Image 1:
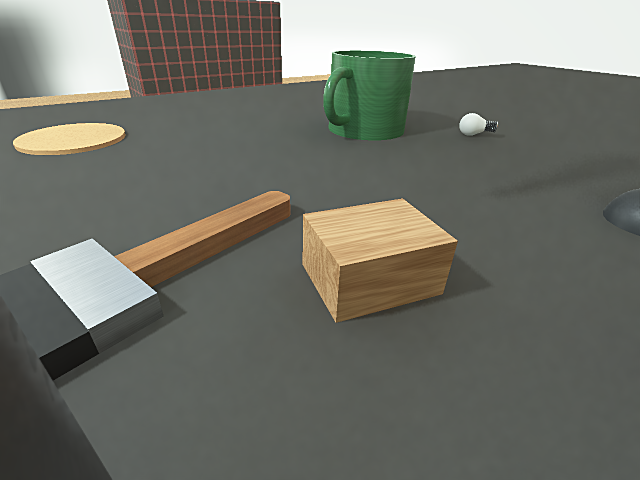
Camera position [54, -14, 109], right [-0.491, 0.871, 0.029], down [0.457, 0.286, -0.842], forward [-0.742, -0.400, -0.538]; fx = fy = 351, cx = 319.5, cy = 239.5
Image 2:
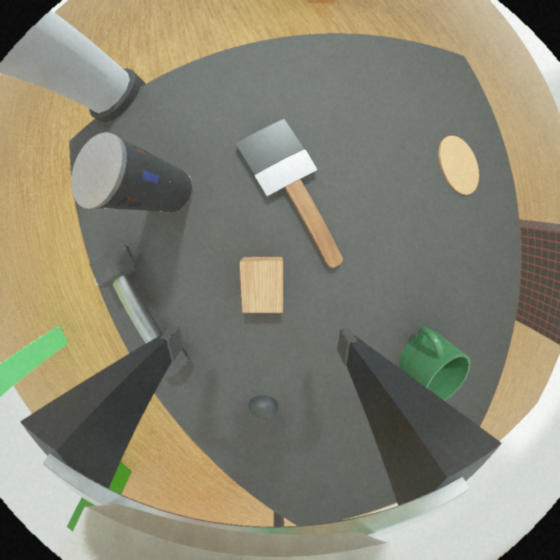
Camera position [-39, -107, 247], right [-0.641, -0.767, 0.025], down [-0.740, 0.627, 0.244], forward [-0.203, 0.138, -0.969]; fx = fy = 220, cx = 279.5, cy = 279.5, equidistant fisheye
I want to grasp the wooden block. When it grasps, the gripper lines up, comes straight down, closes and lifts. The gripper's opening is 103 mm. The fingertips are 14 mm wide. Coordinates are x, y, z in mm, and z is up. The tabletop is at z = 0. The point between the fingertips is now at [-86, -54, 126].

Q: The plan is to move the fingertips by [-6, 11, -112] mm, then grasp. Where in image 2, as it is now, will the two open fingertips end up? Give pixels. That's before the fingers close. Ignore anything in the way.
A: [216, 299] and [306, 299]

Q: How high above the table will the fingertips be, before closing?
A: 14 mm

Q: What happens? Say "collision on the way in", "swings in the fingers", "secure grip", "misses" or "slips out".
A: secure grip
